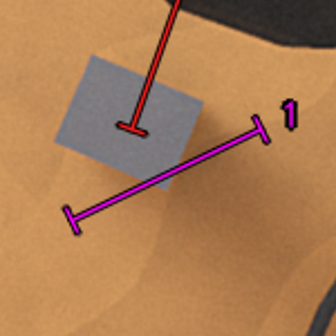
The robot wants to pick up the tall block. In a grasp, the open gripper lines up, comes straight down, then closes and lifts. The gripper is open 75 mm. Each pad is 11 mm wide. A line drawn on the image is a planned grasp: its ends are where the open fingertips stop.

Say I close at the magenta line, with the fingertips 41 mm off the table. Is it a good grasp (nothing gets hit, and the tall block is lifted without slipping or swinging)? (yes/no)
no
